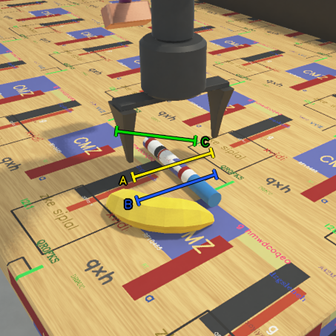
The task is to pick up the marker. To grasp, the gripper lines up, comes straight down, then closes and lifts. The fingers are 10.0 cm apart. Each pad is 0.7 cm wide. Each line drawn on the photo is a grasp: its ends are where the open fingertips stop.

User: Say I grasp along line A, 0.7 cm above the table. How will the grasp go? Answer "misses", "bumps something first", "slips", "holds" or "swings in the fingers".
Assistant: holds
